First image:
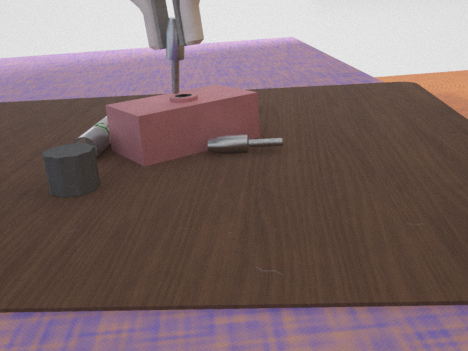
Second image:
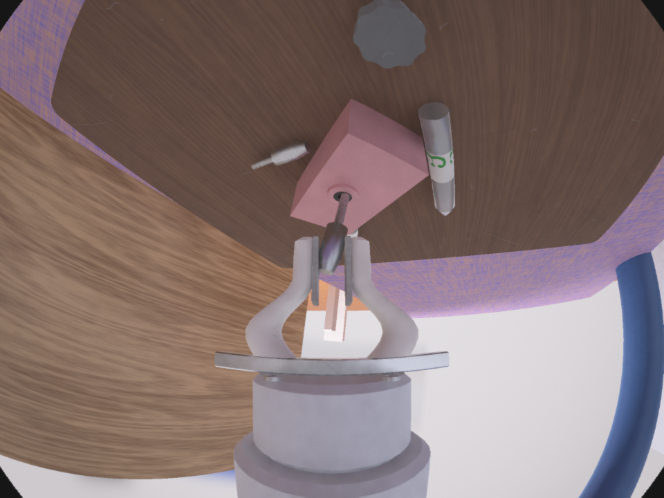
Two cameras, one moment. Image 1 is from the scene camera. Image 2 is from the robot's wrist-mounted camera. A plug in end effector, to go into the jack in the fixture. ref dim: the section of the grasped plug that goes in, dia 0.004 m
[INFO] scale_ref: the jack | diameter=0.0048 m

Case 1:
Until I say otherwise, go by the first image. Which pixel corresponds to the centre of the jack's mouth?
[183, 95]
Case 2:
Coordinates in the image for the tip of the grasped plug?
[175, 93]
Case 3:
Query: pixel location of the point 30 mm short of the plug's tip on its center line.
[175, 34]
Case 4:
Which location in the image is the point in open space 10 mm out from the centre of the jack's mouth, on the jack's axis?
[181, 76]
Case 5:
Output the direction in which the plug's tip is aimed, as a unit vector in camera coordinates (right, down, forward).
[-0.04, 0.92, 0.40]
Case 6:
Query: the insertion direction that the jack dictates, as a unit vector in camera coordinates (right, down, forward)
[0.06, 0.94, 0.33]
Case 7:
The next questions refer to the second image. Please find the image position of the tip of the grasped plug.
[345, 195]
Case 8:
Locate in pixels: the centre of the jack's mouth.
[342, 197]
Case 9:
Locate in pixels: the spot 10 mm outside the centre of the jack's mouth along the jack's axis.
[340, 214]
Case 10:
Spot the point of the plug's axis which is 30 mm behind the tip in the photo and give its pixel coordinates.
[330, 253]
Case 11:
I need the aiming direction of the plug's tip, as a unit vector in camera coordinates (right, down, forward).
[0.22, -0.89, 0.40]
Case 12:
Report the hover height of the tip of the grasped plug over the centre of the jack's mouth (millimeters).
2.2 mm
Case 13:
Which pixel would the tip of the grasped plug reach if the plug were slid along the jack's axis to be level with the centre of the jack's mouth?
[345, 191]
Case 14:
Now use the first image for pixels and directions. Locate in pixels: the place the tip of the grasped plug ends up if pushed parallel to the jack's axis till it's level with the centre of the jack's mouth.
[175, 97]
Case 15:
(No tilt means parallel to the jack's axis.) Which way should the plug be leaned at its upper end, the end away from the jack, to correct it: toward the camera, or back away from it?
Back away from it
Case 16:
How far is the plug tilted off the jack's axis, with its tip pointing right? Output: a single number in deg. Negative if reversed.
-5.2
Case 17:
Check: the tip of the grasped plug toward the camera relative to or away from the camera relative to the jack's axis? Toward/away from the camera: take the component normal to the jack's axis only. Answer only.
Toward
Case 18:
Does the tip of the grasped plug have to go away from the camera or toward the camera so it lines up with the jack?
Away
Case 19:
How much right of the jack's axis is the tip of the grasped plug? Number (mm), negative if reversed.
-4.0
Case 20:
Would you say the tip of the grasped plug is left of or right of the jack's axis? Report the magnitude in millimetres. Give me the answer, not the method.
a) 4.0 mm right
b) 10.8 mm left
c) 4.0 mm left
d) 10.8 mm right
c
